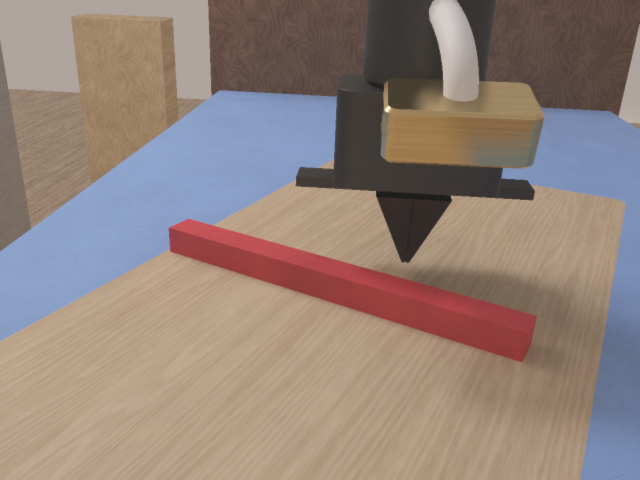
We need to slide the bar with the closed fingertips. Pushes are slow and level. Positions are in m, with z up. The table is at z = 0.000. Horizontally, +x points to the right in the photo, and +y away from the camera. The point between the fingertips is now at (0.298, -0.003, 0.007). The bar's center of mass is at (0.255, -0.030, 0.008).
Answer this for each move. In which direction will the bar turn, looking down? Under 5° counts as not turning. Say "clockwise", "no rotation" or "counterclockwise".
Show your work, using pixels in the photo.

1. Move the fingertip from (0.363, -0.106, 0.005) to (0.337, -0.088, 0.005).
Center of mass: (329, 279)
Path: (588, 377) to (514, 350)
The line of the push goes through the center of mass.
That leaves almost no lever to turn it.
Answer: no rotation
